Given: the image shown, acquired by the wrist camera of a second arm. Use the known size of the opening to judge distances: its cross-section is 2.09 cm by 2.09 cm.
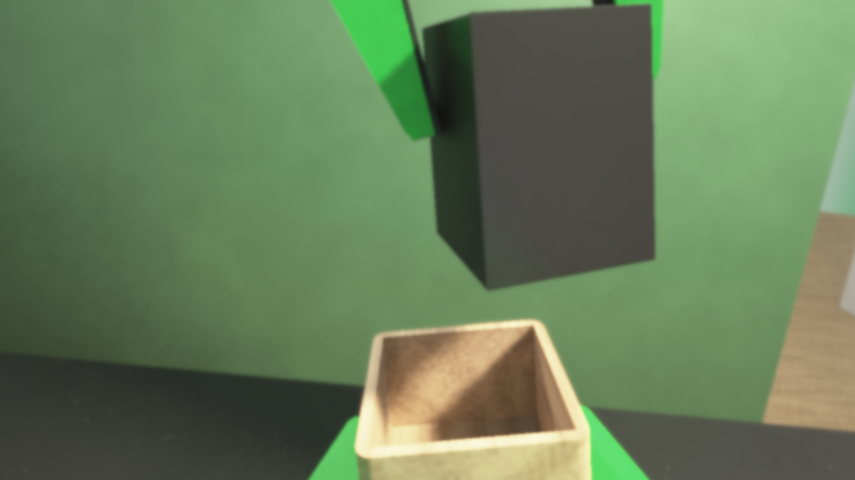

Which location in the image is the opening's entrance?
(464, 376)
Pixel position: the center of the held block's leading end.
(534, 245)
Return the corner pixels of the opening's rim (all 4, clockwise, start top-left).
(383, 337), (533, 325), (576, 430), (368, 448)
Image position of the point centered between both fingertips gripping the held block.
(531, 110)
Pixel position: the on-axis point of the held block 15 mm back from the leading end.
(528, 121)
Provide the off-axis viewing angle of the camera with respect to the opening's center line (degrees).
57
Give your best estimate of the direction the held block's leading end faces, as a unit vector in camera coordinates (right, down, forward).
[0.07, 0.99, 0.14]
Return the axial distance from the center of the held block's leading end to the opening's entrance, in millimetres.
15
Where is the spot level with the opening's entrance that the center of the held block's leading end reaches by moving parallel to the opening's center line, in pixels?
(539, 360)
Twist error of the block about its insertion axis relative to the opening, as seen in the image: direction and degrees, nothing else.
counterclockwise 13°
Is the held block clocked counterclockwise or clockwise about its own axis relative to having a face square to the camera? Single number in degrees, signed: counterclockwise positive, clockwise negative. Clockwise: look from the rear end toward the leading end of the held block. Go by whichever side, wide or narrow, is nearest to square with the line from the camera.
+24
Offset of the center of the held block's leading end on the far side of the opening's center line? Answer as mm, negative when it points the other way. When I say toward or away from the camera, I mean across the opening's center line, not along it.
+3
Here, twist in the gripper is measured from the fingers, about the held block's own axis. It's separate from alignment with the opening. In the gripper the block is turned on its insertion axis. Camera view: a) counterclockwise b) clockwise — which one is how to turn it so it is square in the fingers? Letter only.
b
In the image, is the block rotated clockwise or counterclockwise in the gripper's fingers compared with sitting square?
counterclockwise
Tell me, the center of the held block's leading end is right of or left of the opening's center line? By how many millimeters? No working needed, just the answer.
9 mm right
